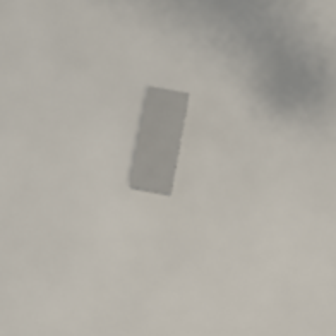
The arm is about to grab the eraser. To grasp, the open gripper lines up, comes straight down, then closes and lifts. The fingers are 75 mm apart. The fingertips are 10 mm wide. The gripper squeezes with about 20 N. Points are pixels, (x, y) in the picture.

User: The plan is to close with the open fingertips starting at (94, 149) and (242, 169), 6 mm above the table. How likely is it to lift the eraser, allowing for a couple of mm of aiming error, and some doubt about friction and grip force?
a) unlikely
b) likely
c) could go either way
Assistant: b
